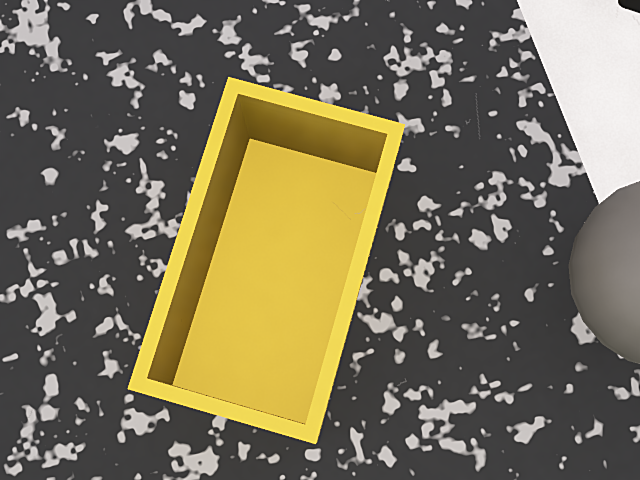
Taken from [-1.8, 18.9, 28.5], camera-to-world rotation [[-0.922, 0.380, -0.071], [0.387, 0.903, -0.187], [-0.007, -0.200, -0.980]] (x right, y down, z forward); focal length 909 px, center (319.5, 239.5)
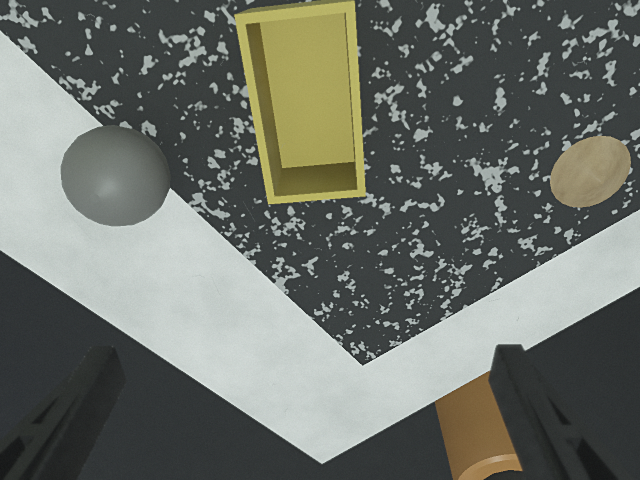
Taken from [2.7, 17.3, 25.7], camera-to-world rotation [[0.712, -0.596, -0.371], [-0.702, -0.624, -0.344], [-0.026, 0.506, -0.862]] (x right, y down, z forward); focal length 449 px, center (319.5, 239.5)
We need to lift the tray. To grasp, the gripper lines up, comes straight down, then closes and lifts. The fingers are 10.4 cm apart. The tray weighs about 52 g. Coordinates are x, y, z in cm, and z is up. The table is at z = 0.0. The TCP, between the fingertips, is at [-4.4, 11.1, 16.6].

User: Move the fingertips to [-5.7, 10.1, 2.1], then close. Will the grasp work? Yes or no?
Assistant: No

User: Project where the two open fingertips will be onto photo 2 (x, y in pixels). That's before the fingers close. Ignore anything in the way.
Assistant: [225, 199] and [405, 196]

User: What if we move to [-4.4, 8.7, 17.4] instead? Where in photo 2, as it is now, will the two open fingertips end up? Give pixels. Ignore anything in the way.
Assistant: [180, 429] and [548, 429]

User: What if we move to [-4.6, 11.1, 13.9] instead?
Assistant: [151, 308] and [462, 306]

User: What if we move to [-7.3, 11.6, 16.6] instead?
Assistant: [55, 402] and [398, 402]
